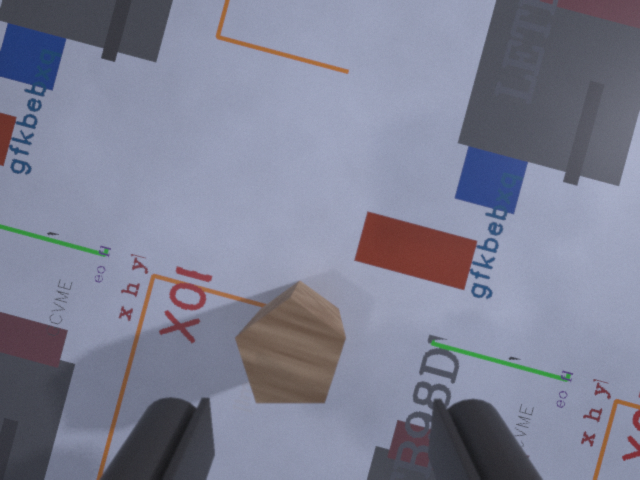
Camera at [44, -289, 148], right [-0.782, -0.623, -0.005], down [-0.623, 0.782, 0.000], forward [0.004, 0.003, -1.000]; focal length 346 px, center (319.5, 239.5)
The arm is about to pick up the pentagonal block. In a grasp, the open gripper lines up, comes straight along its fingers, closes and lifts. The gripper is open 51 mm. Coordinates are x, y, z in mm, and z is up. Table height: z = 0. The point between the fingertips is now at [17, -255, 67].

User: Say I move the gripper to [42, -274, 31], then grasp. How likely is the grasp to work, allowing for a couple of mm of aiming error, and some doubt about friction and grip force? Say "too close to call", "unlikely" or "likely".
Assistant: unlikely

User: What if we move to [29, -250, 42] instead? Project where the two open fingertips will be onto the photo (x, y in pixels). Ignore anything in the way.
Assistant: [197, 370] and [363, 371]

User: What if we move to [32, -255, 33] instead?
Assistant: [209, 343] and [362, 343]

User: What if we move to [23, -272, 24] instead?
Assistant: [266, 314] and [408, 315]
